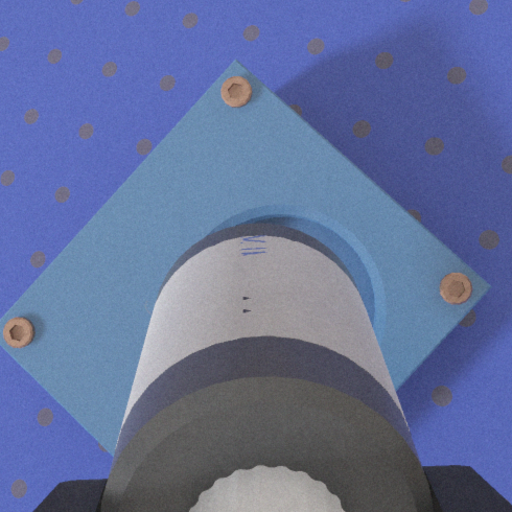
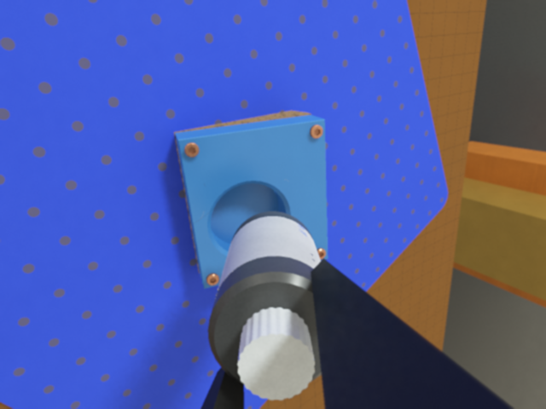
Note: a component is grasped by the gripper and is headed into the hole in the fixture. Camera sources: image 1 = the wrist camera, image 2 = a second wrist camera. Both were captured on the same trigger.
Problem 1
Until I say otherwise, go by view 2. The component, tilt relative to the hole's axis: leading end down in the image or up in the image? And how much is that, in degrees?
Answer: down, 7.2°
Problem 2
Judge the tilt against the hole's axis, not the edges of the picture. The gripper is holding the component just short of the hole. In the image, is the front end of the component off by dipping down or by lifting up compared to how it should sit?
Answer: down
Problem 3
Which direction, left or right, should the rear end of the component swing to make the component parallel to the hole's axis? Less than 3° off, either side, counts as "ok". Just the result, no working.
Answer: right
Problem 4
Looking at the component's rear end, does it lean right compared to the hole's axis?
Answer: no
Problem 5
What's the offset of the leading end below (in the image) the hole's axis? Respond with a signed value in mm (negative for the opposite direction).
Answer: -0.9
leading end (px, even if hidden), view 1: (258, 320)
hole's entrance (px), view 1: (279, 309)
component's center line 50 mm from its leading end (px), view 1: (264, 464)
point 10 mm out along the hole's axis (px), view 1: (276, 312)
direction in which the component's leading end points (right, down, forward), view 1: [-0.01, -0.24, 0.97]
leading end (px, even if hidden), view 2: (272, 250)
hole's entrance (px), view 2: (250, 221)
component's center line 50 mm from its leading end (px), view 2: (274, 307)
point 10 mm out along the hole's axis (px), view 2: (255, 229)
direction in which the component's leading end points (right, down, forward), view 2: [-0.01, -0.24, 0.97]
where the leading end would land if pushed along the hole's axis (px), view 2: (251, 220)
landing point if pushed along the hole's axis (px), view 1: (274, 310)
